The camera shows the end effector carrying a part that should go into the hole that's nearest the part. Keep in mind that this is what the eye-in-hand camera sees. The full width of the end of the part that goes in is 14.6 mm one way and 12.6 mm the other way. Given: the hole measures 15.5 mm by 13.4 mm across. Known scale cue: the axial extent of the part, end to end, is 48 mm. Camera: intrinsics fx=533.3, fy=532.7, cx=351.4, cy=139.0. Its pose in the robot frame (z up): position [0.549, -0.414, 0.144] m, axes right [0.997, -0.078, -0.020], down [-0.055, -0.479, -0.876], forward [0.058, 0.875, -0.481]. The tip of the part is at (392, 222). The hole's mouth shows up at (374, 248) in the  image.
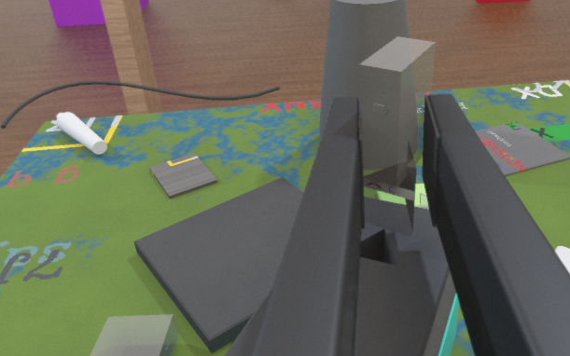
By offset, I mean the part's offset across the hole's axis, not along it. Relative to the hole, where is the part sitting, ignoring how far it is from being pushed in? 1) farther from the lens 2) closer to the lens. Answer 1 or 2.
1

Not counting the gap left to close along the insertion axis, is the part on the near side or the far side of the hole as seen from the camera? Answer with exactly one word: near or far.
far

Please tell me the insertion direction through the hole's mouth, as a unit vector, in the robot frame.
[0.00, 0.00, -1.00]

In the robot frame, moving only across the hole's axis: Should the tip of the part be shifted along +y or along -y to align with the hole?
-y

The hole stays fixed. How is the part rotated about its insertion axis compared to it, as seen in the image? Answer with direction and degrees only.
clockwise 7 degrees

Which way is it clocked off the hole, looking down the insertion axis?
Clockwise

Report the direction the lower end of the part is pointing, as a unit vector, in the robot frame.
[-0.01, 0.01, -1.00]

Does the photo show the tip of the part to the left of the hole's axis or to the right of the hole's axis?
Right

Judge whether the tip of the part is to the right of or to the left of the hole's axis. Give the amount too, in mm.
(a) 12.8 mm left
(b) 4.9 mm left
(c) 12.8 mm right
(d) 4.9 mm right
d

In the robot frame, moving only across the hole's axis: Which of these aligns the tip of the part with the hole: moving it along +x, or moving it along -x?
-x

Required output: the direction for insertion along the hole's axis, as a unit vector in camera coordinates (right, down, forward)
[0.02, 0.88, 0.48]

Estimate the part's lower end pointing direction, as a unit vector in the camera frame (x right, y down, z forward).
[0.01, 0.87, 0.49]

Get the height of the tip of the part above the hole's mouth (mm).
5.7

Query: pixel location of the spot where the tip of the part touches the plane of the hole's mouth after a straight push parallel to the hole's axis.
(392, 238)
